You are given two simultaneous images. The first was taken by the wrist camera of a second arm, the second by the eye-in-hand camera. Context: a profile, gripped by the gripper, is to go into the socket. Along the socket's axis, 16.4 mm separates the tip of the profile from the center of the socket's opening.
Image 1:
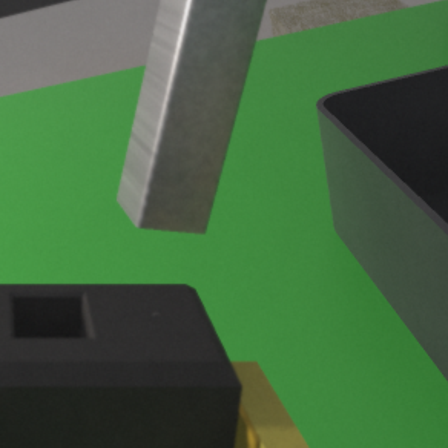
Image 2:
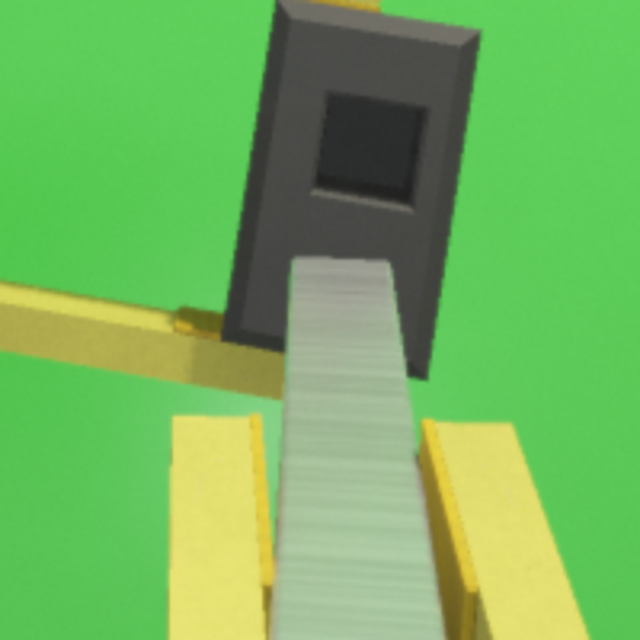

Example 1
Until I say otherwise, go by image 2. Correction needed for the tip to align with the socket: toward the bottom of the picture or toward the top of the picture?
up

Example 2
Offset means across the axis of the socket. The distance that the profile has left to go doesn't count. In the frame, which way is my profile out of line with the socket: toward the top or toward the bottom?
bottom

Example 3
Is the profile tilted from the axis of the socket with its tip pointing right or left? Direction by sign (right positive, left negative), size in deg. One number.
-1

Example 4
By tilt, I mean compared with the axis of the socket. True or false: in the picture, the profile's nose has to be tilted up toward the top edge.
False

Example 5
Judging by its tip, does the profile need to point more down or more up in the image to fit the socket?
down

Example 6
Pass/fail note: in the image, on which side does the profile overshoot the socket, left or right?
Left

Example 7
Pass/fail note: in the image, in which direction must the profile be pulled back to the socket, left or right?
Right

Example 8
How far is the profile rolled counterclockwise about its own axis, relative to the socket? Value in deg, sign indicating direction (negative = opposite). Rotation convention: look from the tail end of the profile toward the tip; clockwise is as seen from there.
7
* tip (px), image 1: (159, 215)
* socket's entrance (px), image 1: (50, 313)
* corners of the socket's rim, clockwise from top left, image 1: (12, 293), (82, 293), (91, 335), (14, 335)
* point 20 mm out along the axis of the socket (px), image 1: (53, 189)
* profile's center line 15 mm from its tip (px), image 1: (184, 113)
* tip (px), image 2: (339, 307)
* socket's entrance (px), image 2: (369, 150)
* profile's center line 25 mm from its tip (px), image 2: (343, 408)
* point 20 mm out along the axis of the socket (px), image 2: (371, 166)
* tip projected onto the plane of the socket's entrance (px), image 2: (340, 280)
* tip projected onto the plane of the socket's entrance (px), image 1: (151, 317)
